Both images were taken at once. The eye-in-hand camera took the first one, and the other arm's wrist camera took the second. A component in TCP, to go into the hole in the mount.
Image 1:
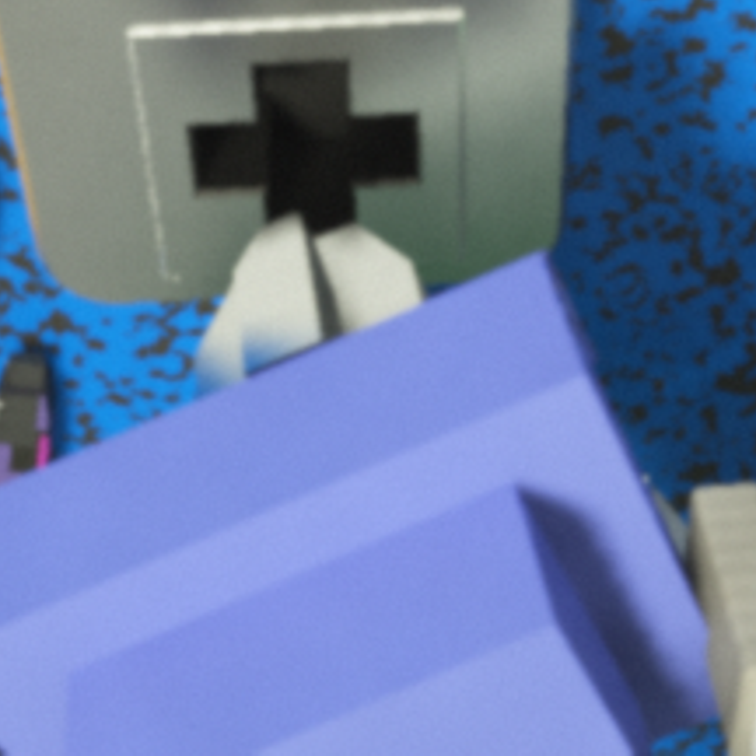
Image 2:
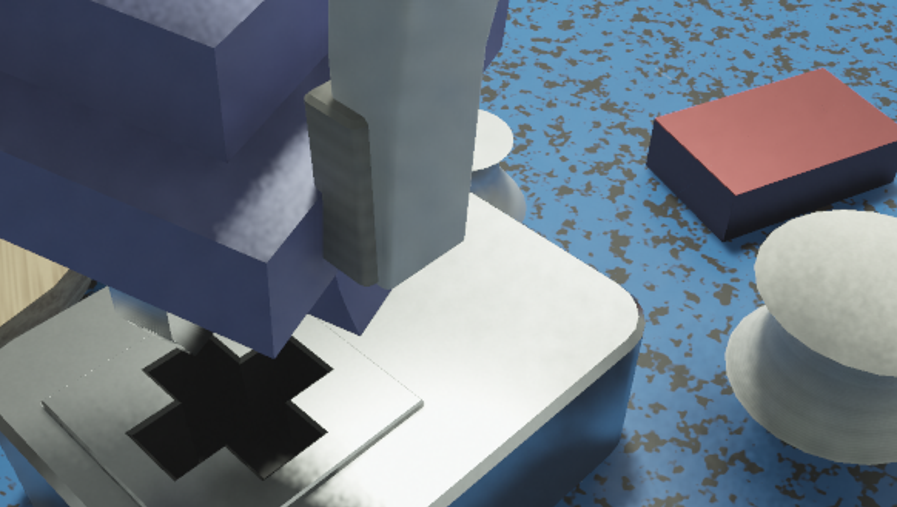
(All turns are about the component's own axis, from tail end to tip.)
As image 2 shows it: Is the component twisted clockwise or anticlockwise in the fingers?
anticlockwise
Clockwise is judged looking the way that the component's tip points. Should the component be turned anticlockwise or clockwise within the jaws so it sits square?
clockwise
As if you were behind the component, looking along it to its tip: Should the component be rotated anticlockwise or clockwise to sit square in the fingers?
clockwise
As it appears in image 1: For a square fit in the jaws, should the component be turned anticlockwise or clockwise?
clockwise
